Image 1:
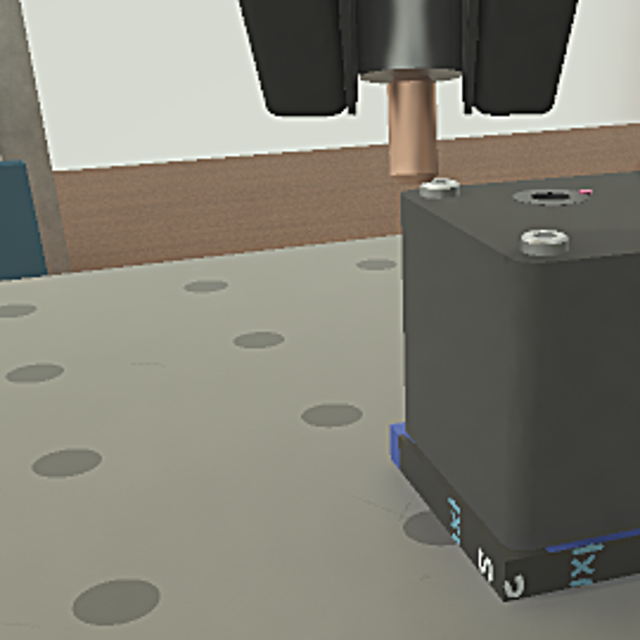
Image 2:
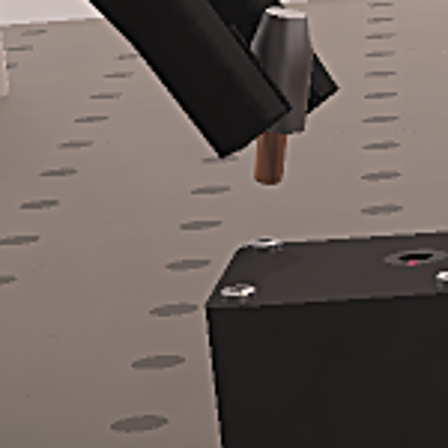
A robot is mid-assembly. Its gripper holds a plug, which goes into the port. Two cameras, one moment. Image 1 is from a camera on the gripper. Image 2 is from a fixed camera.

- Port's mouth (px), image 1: [550, 196]
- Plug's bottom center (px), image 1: [414, 182]
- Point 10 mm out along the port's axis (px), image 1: [554, 125]
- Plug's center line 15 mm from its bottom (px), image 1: [409, 36]
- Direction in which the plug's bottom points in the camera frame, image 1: [0.03, 0.95, 0.31]
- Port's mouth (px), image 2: [415, 257]
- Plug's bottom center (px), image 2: [267, 182]
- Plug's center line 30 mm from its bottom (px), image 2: [284, 24]
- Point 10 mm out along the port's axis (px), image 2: [410, 201]
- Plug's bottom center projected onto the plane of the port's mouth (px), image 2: [272, 230]
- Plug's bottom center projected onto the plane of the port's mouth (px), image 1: [415, 264]
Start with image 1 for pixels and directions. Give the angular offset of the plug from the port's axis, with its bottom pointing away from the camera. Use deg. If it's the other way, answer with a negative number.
-13
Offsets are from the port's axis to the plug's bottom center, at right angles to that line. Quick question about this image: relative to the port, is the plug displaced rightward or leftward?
It's displaced leftward.
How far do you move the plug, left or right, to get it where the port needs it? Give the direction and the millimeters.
18 mm right
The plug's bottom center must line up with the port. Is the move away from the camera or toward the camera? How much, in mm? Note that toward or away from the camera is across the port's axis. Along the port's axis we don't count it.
Away, 39 mm
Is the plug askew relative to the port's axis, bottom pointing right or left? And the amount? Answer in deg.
Right, 2 degrees
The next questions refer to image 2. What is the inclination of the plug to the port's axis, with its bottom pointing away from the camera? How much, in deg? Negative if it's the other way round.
5
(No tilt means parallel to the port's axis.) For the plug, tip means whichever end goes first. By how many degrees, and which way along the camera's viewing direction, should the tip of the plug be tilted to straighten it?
5° toward the camera
